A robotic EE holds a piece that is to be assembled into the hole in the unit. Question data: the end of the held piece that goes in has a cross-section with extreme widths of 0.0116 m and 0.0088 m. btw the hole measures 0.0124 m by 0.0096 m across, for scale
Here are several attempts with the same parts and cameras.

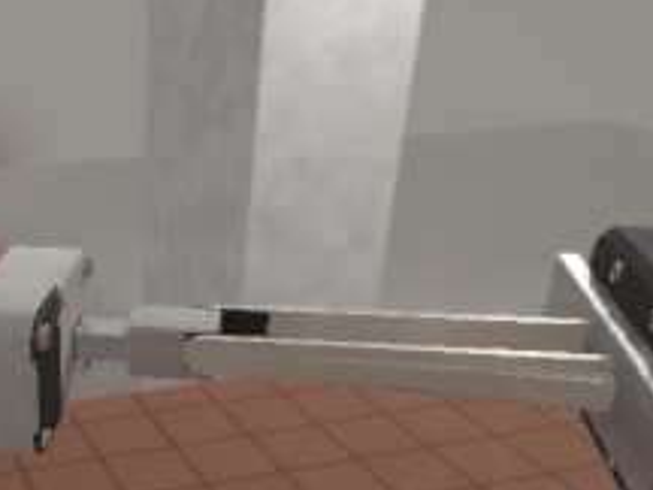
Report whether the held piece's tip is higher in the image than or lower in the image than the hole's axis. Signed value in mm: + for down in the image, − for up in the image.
0.0

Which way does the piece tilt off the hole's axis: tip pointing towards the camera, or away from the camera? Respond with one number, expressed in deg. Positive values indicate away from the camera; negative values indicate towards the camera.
0.0

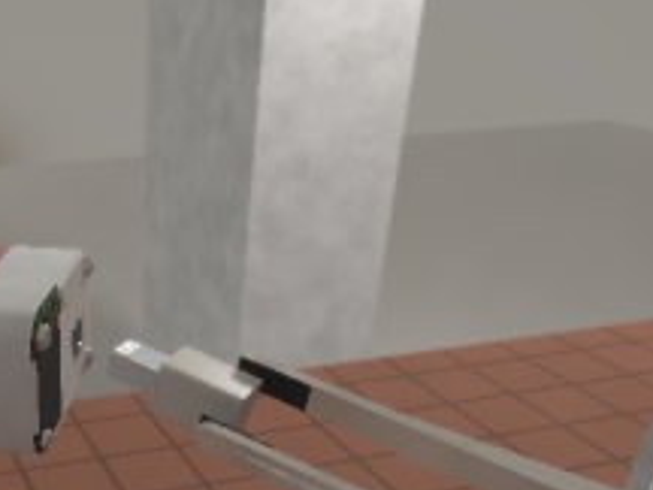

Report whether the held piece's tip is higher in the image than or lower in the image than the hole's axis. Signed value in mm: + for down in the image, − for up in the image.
4.4

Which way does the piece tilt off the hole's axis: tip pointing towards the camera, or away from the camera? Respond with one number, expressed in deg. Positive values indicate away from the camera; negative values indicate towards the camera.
10.1

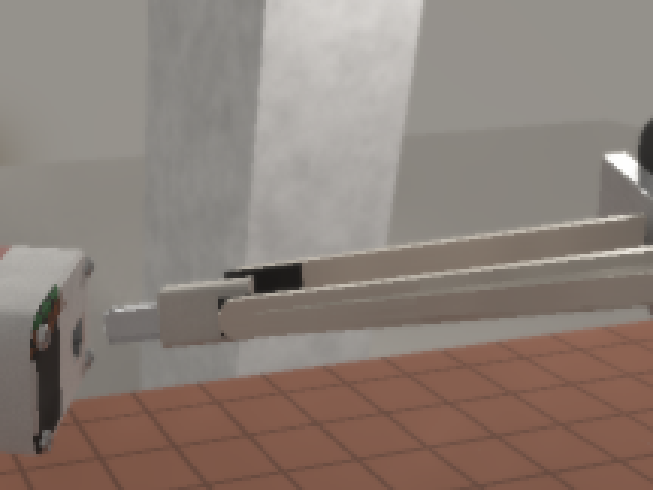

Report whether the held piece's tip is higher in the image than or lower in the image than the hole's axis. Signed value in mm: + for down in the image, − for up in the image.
-4.2

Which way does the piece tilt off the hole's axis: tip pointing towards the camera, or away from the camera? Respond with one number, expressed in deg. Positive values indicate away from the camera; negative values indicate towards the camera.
3.3
